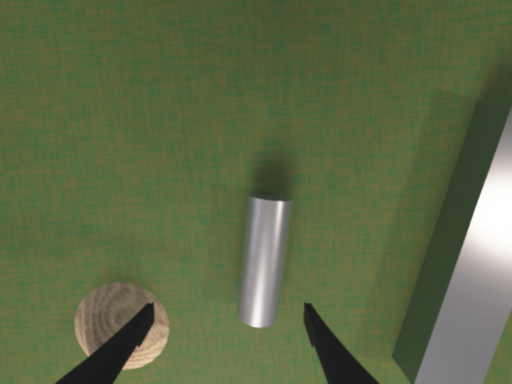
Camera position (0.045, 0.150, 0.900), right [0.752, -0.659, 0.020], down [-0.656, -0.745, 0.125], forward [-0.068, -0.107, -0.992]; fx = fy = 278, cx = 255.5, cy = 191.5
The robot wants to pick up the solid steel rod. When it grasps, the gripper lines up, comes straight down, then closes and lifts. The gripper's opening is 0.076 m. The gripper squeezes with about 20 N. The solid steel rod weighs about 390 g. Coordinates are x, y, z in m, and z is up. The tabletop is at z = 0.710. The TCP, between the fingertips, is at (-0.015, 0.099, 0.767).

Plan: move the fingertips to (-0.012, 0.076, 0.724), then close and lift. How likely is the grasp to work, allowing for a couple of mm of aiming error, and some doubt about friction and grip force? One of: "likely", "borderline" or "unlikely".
borderline

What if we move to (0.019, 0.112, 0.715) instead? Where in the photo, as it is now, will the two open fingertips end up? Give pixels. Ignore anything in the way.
(202, 224) and (313, 225)

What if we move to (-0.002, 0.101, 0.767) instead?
(168, 293) and (318, 293)

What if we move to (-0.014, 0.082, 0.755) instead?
(183, 320) and (319, 320)

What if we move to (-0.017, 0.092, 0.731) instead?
(178, 290) and (297, 290)

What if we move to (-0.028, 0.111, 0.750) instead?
(131, 294) and (265, 294)

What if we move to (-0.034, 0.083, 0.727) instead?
(170, 313) and (284, 313)

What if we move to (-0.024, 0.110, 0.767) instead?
(123, 307) and (274, 307)
